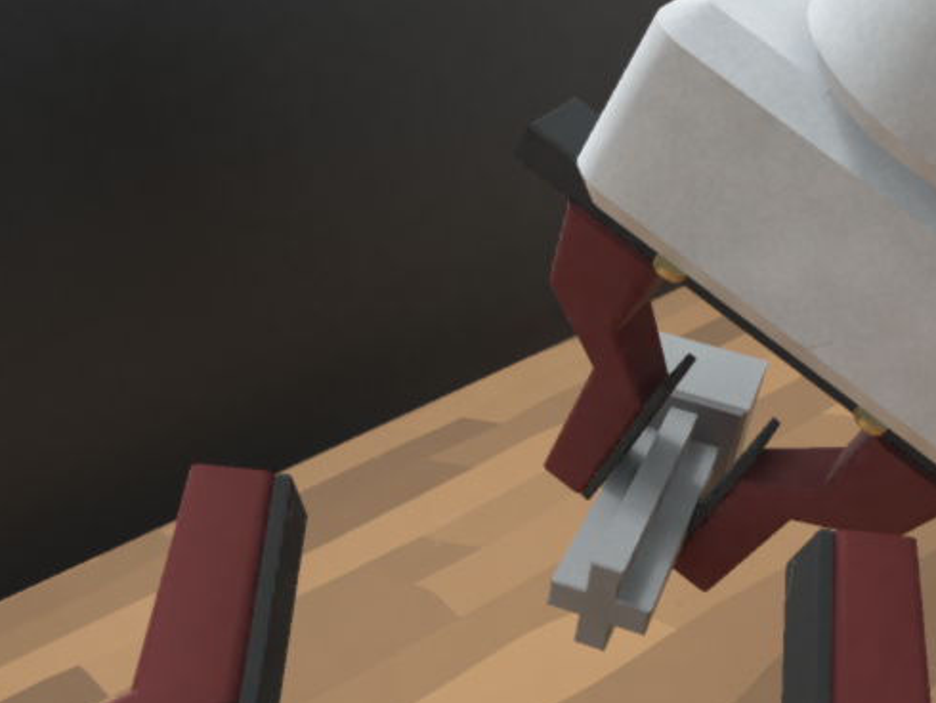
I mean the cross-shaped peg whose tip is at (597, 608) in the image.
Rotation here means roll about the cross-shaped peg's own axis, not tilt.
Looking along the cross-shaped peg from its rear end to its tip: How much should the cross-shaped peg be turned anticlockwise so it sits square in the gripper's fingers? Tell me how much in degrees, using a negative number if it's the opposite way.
21
